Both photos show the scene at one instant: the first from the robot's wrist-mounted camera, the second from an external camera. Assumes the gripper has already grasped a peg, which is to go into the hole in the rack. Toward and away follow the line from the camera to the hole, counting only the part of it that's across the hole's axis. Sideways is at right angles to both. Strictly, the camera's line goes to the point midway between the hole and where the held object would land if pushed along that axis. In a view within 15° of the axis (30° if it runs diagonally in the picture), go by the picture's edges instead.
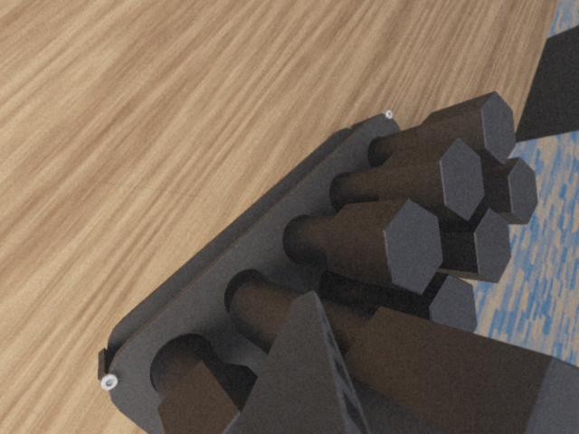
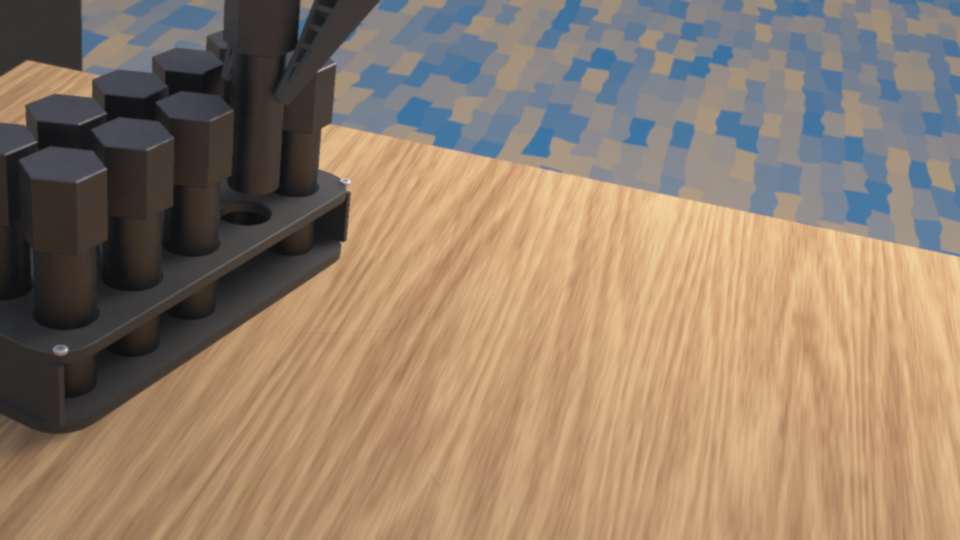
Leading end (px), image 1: [256, 307]
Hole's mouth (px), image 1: [250, 295]
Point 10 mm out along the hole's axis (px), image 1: [260, 299]
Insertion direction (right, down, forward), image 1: [-0.52, 0.03, 0.85]
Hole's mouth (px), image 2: [244, 212]
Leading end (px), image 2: [253, 183]
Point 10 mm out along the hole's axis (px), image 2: [245, 194]
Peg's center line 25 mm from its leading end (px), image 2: [255, 136]
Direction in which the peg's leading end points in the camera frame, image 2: [-0.13, 0.87, 0.48]
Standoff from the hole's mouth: 15 mm
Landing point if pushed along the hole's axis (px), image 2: [251, 210]
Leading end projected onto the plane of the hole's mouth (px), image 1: [243, 300]
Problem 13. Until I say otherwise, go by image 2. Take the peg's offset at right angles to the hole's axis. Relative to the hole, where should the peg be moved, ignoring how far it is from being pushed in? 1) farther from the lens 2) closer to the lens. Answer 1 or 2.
2
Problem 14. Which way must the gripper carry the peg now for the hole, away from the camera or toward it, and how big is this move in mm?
Toward the camera, 3 mm.
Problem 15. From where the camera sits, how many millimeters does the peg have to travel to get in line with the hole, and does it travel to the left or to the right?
3 mm, to the left
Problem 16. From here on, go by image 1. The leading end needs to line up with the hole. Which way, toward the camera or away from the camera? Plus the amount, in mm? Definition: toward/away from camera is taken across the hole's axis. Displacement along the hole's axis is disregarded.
2 mm away
